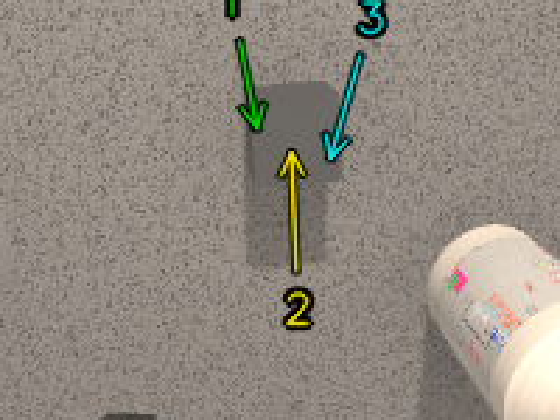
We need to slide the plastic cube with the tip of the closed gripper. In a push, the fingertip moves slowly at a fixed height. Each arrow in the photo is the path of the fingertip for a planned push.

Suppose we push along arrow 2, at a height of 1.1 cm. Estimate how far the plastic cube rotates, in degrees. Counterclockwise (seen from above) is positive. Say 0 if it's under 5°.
0
